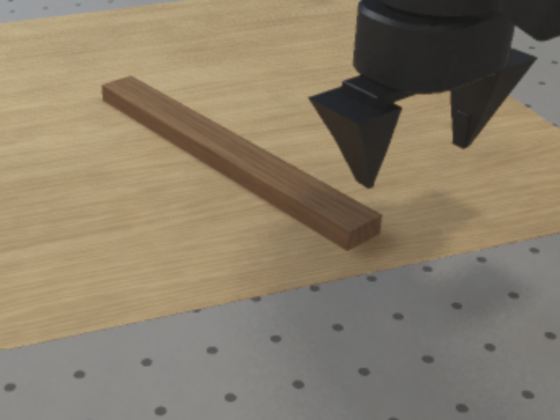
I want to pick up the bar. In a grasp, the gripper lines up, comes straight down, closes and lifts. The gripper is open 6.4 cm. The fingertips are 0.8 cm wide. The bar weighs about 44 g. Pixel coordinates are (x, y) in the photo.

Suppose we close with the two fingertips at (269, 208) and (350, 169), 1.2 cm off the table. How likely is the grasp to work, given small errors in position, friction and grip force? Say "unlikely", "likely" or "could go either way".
could go either way
